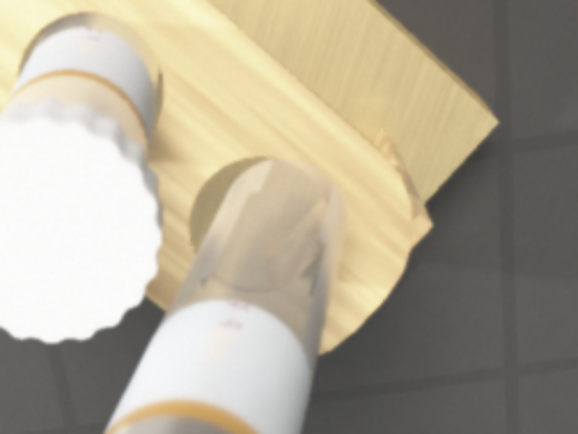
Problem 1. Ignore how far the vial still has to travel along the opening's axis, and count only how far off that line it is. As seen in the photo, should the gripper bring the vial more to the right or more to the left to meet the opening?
It should bring it more to the left.

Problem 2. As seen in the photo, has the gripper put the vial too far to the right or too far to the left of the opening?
It has put it too far to the right.

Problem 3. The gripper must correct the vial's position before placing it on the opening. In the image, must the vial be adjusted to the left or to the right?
To the left

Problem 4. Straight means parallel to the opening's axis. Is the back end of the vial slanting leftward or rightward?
It slants leftward.

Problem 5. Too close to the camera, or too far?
Too close.

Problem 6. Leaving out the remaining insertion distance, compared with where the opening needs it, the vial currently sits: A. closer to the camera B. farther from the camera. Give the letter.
A
